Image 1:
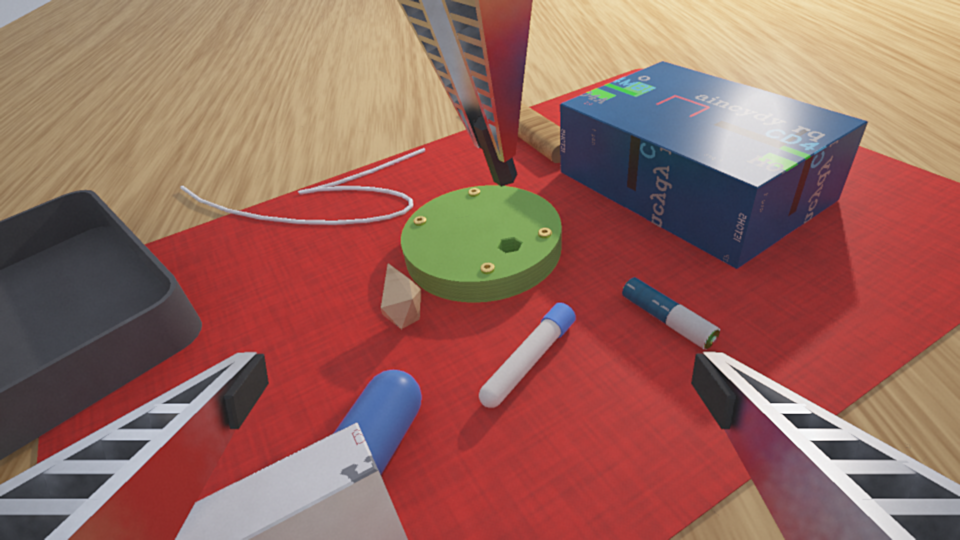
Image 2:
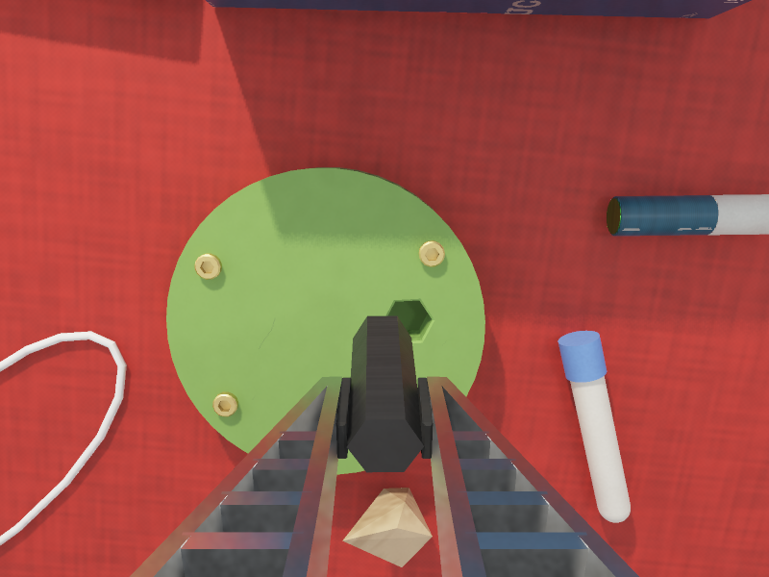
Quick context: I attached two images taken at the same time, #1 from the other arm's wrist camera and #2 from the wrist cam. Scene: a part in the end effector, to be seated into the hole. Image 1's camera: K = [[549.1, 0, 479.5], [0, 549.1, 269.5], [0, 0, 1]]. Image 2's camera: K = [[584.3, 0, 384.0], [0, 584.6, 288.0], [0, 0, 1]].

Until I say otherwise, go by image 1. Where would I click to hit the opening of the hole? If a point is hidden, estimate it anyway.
(509, 244)
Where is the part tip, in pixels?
(505, 178)
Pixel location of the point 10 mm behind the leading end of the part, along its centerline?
(500, 161)
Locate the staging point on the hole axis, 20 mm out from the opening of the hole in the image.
(506, 211)
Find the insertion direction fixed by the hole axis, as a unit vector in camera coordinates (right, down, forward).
[0.10, 0.76, 0.64]
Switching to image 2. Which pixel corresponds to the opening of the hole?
(408, 321)
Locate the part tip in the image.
(382, 338)
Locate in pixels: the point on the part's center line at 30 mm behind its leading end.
(385, 436)
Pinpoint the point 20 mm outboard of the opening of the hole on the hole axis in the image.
(411, 345)
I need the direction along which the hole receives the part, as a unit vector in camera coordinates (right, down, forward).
[0.00, -0.22, 0.98]
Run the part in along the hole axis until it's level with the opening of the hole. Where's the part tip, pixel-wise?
(382, 299)
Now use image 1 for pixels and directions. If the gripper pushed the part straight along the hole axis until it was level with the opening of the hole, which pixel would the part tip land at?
(510, 234)
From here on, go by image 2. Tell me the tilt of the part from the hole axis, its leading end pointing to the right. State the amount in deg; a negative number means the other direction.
-1
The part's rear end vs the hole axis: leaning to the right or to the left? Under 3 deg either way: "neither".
neither
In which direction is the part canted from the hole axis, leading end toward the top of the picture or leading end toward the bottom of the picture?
Up
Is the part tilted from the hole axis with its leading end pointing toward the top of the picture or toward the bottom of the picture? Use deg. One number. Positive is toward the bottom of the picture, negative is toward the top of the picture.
-14
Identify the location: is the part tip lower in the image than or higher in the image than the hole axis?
Higher
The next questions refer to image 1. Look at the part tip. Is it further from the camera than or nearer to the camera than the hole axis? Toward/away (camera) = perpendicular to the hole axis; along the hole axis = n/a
Further
